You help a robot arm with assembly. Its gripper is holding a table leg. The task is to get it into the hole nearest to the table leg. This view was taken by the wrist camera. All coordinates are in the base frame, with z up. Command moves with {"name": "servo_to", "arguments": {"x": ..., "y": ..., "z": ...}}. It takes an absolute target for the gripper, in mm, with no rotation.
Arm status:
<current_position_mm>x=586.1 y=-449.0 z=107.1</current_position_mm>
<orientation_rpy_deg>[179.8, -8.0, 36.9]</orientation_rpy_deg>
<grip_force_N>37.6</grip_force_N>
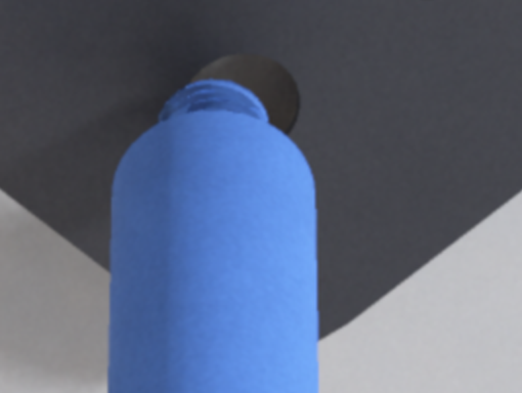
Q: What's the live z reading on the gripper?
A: 107.1

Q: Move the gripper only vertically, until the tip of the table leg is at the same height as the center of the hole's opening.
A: {"name": "servo_to", "arguments": {"x": 586.1, "y": -449.0, "z": 102.7}}

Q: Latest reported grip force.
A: 37.6 N

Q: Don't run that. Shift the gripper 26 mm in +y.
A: {"name": "servo_to", "arguments": {"x": 586.1, "y": -423.0, "z": 107.1}}
